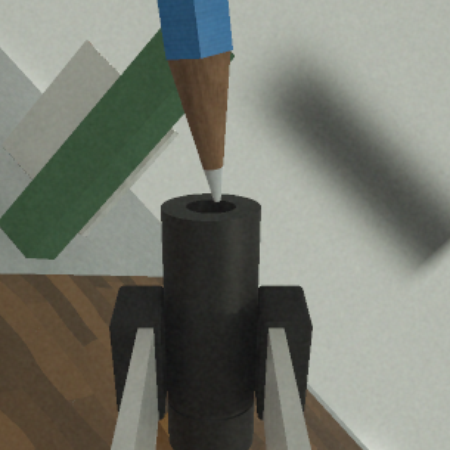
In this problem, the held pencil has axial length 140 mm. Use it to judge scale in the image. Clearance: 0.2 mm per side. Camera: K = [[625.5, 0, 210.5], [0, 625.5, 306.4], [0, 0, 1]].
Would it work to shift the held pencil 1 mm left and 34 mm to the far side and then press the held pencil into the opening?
Not yet. Swing the held pencil's tail end 7° right and 7° to the far side, pivoting on its leading end. Then make that move, and guide it straight in.
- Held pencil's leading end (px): [217, 200]
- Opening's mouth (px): [210, 206]
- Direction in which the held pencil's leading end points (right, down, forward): [0.12, 0.84, 0.53]
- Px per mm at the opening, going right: 5.1
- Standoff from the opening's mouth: 10 mm
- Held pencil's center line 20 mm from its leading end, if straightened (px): [218, 45]
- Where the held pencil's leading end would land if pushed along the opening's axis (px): [217, 269]
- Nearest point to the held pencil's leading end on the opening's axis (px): [210, 152]
